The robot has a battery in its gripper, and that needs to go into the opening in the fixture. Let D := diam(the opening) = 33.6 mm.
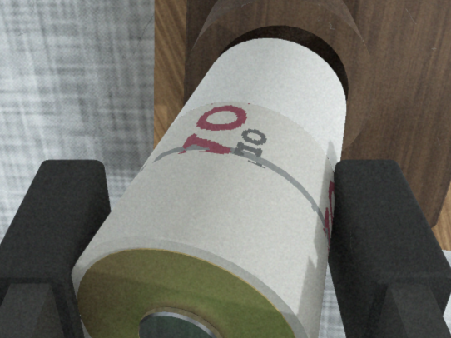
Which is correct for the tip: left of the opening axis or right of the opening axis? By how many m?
0.001 m left
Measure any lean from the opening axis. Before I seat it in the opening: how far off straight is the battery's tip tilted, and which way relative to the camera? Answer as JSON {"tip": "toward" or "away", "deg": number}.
{"tip": "toward", "deg": 4}
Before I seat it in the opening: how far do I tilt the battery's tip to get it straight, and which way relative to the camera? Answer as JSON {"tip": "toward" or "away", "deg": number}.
{"tip": "away", "deg": 4}
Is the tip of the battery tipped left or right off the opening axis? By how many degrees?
10° right
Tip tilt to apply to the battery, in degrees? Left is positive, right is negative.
+10°
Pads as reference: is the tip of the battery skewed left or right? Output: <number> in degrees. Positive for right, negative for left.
16
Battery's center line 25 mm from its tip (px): [247, 169]
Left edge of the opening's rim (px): [208, 90]
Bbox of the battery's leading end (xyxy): [204, 37, 346, 163]
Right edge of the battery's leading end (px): [345, 112]
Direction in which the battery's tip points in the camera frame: [0.28, -0.47, 0.84]
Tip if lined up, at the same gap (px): [277, 104]
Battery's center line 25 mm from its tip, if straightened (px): [270, 164]
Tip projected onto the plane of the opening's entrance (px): [272, 92]
